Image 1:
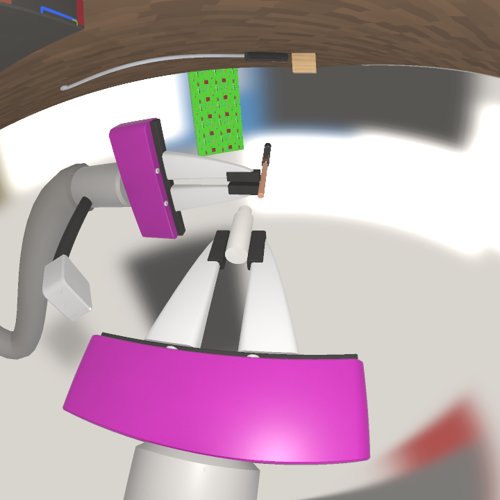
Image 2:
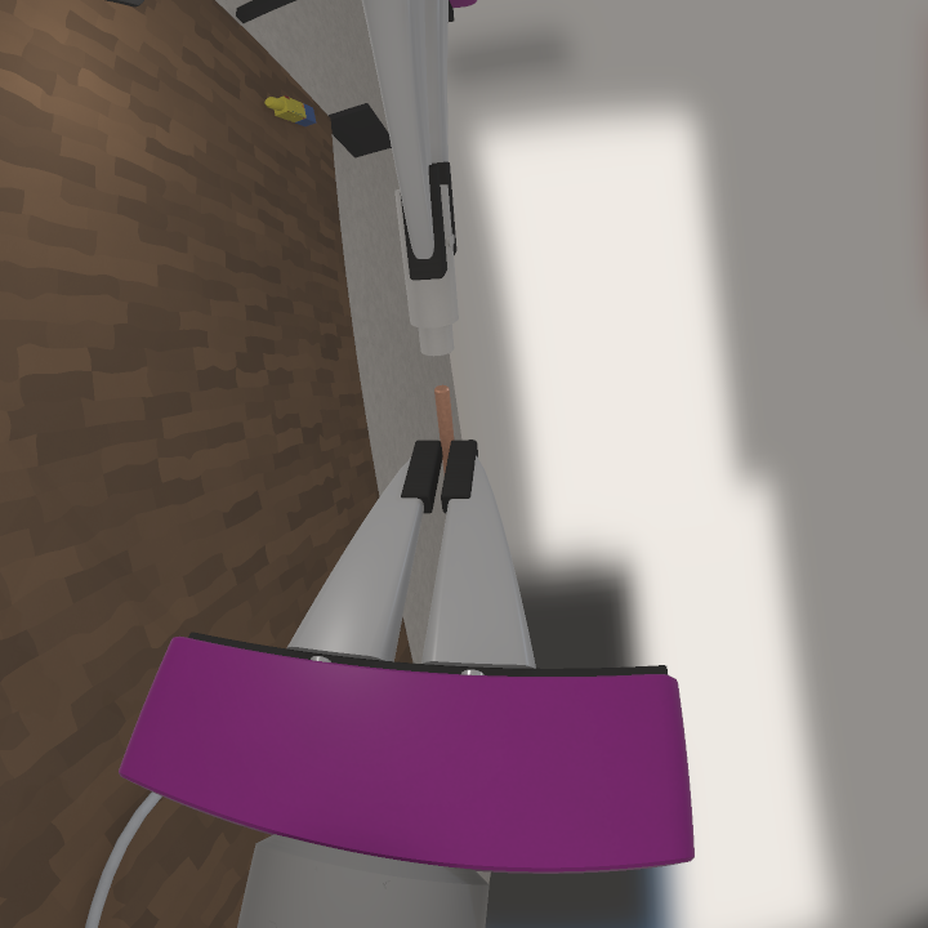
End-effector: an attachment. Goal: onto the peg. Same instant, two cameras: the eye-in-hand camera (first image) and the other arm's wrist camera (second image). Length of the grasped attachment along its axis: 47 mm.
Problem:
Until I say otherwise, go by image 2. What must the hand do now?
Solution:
Move the attachment 10 mm farther from the camera. Then push it straight on.
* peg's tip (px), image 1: x=260, y=196
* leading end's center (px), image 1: x=245, y=210
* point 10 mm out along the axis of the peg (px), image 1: x=259, y=202
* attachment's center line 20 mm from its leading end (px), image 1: x=241, y=227
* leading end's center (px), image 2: x=437, y=350
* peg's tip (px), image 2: x=441, y=387
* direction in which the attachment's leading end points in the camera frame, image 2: [0.07, 0.81, 0.59]
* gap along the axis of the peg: 18 mm
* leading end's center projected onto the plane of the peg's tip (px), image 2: x=443, y=403
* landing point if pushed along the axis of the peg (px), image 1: x=247, y=198

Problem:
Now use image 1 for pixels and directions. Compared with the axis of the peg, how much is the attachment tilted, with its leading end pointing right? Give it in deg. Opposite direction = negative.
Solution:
-1
